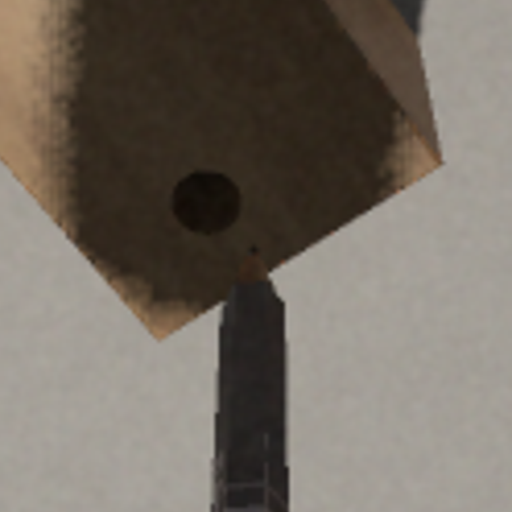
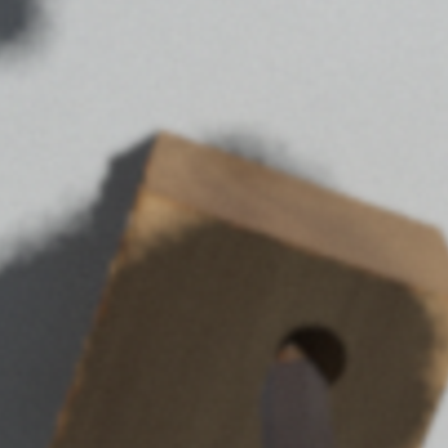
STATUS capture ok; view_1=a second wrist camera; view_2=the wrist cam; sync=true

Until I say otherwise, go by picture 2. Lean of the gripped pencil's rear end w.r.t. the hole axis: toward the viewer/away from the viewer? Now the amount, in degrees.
0°
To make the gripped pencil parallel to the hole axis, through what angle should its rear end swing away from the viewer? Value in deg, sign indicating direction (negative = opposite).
0
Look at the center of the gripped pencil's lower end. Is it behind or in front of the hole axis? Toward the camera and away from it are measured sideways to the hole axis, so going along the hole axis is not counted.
In front
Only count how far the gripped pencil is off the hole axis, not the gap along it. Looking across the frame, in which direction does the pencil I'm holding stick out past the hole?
To the left.
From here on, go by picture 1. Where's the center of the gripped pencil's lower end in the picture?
(253,247)
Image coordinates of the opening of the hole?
(206,202)
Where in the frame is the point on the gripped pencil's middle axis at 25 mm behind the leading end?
(252,348)
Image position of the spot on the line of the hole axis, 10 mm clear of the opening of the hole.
(204,237)
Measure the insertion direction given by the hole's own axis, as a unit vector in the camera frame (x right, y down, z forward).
[0.00, -0.53, 0.85]
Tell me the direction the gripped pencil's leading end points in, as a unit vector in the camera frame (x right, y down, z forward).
[0.00, -0.53, 0.85]
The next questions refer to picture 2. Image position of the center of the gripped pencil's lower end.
(289,347)
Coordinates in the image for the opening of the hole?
(312,358)
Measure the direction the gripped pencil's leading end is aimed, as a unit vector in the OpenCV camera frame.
[0.02, -0.19, 0.98]
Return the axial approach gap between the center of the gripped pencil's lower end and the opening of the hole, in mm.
12.1 mm
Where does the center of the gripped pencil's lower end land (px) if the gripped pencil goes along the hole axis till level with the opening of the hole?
(287,318)
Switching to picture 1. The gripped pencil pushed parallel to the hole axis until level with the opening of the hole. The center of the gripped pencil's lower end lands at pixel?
(254,205)
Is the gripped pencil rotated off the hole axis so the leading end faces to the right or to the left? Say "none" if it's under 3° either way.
none
